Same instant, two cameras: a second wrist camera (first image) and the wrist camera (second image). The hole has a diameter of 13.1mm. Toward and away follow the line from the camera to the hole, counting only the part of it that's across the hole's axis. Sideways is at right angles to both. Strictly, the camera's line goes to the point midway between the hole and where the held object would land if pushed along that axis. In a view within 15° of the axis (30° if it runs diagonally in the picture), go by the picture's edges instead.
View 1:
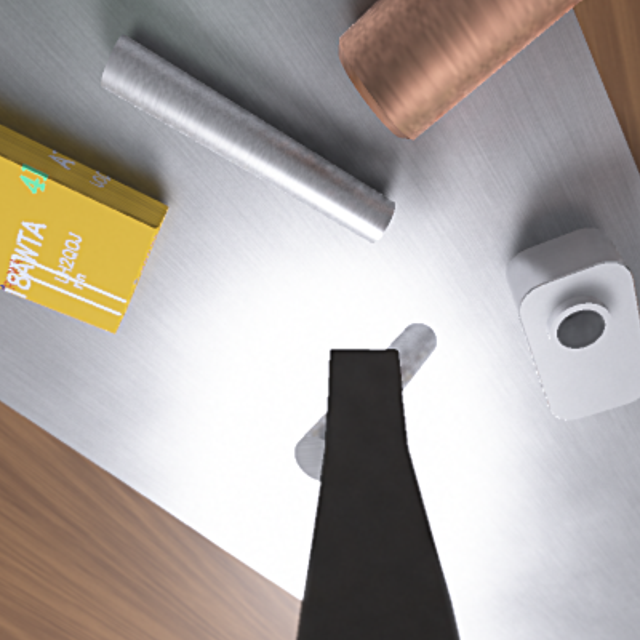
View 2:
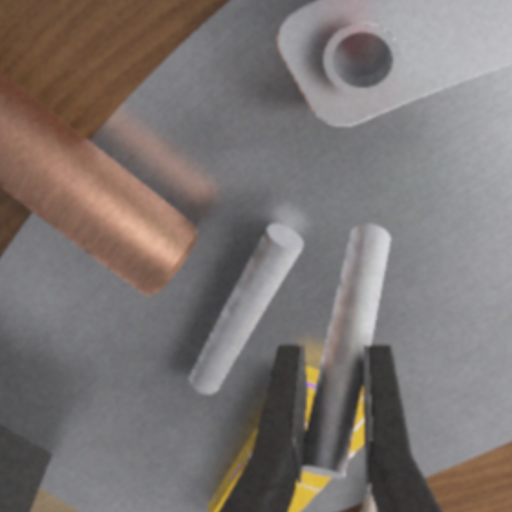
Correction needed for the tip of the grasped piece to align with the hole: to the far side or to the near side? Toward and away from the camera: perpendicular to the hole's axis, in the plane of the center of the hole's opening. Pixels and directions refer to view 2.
near side
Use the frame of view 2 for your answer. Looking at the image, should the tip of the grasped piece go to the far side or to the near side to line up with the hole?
near side
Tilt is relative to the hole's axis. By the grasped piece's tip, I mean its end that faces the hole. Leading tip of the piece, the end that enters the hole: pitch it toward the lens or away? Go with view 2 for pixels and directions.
Away
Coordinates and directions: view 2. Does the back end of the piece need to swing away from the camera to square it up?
No
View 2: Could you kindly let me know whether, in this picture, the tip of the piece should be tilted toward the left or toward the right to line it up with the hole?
The tip should be tilted toward the left.
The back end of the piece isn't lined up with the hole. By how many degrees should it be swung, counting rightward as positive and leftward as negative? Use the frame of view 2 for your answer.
+14°
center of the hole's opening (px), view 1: (580, 329)
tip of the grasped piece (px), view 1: (419, 339)
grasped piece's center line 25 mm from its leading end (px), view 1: (385, 379)
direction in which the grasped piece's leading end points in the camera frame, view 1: [0.37, -0.43, 0.82]
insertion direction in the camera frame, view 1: [-0.04, -0.65, 0.75]
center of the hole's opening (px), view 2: (362, 60)
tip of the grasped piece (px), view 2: (370, 236)
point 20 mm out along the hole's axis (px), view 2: (365, 76)
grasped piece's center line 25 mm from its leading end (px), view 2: (352, 323)
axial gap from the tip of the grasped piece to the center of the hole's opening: 2.4 mm
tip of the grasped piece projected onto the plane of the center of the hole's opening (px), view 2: (370, 231)
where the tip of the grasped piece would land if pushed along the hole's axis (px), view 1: (418, 334)
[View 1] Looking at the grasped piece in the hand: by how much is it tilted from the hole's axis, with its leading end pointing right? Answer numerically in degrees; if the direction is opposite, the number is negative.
18
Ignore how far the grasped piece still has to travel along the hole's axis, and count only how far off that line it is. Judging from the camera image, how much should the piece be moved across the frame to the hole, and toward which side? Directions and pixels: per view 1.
41.4 mm toward the right
